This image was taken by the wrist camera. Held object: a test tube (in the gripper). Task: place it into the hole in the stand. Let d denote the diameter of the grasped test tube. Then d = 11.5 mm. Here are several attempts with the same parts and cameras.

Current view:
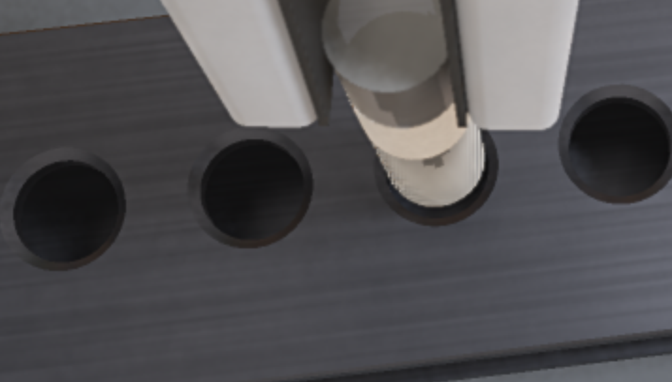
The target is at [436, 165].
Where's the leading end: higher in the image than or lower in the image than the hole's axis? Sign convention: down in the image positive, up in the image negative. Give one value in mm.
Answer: 0.0
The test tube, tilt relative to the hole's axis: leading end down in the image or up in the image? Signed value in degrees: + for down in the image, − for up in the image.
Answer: 0
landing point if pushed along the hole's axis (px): [437, 165]
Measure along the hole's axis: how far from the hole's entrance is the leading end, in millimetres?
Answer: Can't tell exactly from nearly end-on: probably 0 to 6 mm. A side view would help.

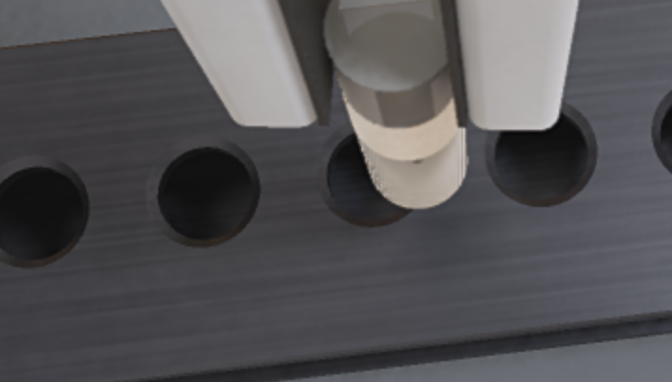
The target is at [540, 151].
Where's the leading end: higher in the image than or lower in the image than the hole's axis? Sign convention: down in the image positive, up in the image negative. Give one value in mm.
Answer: 6.0
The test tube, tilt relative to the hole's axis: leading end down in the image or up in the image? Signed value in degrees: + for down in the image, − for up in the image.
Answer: 1
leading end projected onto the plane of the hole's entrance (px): [432, 196]
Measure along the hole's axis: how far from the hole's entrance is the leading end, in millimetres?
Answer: Can't tell exactly from nearly end-on: probably 2 to 23 mm. A side view would help.

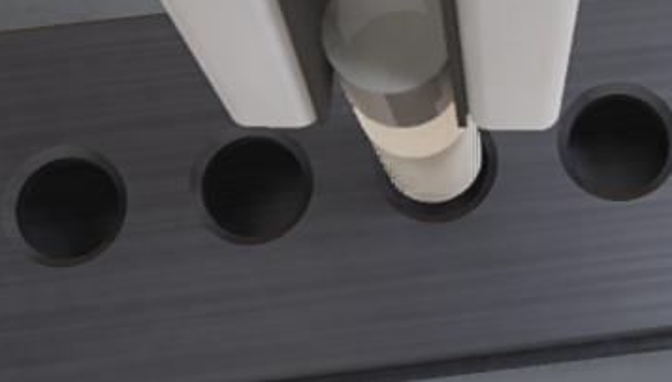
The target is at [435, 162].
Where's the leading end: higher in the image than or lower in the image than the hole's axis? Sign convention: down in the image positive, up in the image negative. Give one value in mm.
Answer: 0.0
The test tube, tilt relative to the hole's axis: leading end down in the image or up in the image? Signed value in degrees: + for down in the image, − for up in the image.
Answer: 0
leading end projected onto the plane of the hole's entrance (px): [435, 162]
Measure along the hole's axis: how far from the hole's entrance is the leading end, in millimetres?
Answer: Can't tell exactly from nearly end-on: probably 0 to 6 mm. A side view would help.

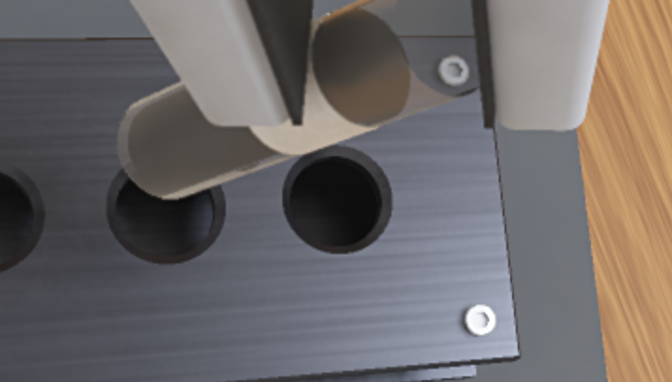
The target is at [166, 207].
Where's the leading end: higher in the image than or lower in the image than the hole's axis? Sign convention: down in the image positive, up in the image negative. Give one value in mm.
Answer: 0.0
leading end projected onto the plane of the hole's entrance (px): [138, 204]
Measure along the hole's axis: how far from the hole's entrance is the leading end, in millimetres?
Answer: Can't tell exactly from nearly end-on: probably 11 to 32 mm. A side view would help.

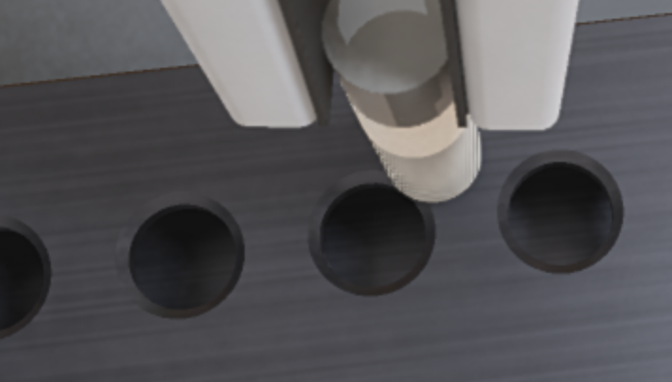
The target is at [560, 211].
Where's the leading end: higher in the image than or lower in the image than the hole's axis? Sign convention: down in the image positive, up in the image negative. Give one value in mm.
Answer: -6.5
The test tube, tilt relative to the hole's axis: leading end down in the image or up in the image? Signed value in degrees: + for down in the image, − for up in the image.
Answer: 0
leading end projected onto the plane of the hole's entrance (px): [433, 156]
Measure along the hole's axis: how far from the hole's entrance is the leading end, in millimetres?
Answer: Can't tell exactly from nearly end-on: probably 0 to 3 mm. A side view would help.
